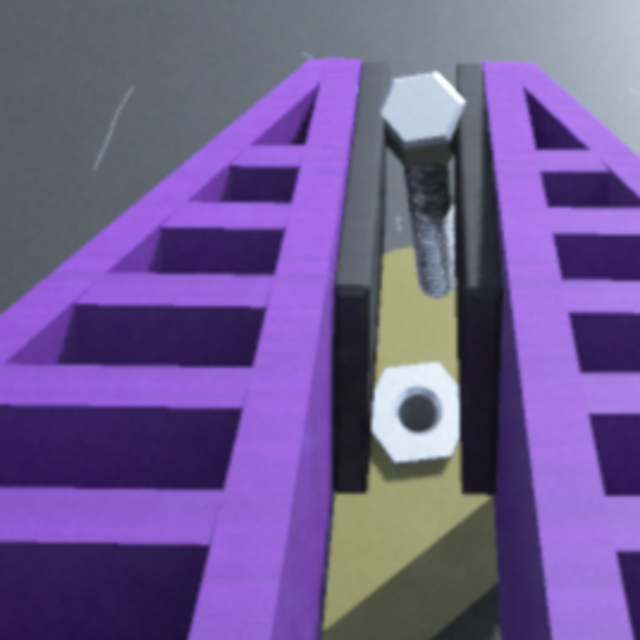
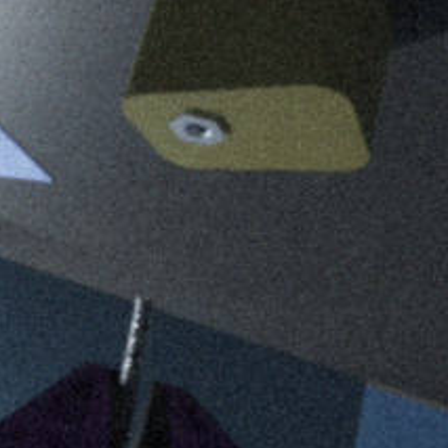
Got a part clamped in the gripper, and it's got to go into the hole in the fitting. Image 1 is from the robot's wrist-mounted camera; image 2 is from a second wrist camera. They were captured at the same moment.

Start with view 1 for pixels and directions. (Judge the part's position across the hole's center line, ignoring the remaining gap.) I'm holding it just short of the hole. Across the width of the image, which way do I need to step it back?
To the left.
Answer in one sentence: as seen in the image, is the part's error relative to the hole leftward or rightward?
Its error is rightward.
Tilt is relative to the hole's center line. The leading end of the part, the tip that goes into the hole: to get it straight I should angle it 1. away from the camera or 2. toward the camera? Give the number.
2
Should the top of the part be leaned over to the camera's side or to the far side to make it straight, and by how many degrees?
To the far side, 8 degrees.
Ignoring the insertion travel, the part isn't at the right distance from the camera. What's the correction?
Move it farther from the camera.
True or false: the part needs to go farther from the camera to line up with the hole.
True
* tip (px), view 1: (437, 279)
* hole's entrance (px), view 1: (417, 410)
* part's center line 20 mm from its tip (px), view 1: (428, 185)
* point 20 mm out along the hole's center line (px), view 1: (419, 327)
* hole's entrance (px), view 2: (196, 130)
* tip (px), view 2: (146, 300)
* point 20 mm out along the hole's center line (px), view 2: (174, 211)
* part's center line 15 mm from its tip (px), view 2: (132, 374)
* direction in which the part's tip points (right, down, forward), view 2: [0.19, -0.91, 0.37]
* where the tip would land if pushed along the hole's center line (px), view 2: (197, 114)
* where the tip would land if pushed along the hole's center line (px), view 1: (430, 470)
